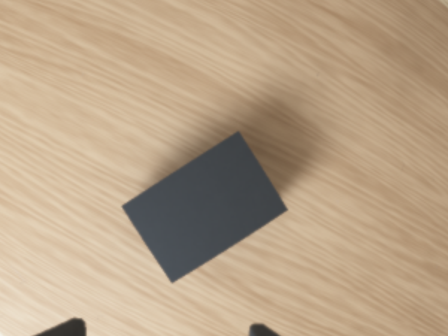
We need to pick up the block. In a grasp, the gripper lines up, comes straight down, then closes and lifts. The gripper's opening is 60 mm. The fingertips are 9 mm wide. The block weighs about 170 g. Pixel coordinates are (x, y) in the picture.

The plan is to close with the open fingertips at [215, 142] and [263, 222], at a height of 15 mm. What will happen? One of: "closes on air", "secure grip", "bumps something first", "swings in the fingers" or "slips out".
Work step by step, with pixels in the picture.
Way in: clear.
The fingers overlap it by 27 mm from their tips.
Width at the pads: 54 mm
Once gripped, the pads press on it head-on.
Weight: about 170 g
Center of mass: [204, 205], 27 mm horizontally from the middle of where it's gripped
The pads can hold that.
Answer: secure grip
